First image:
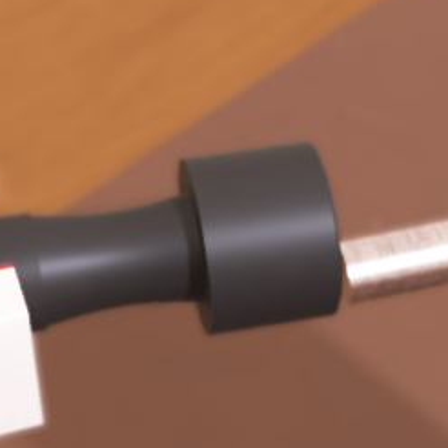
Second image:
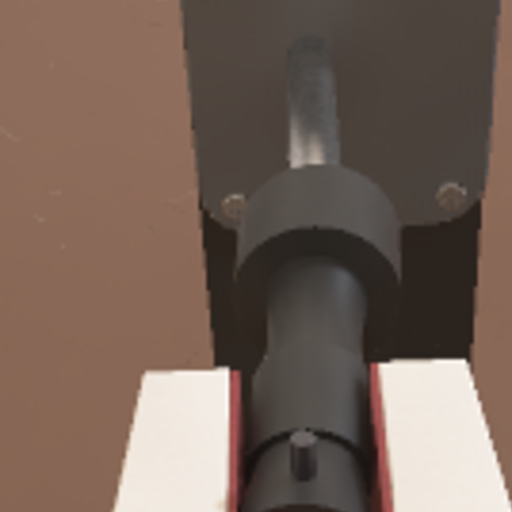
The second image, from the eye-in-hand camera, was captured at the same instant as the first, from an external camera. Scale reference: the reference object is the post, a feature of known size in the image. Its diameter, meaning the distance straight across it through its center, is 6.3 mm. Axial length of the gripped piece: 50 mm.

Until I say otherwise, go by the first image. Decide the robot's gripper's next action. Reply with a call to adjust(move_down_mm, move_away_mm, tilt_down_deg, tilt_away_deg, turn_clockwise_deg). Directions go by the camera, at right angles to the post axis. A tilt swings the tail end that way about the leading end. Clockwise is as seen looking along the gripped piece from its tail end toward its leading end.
adjust(4.8, 3.1, 3, -2, 0)
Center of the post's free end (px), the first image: (341, 274)
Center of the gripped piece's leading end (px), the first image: (322, 228)
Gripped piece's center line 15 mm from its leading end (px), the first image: (167, 251)
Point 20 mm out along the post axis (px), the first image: (140, 317)
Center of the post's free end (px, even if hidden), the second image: (321, 271)
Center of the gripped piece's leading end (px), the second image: (319, 234)
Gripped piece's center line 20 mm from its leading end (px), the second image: (314, 345)
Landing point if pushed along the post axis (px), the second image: (318, 226)
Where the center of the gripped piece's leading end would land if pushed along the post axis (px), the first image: (338, 224)
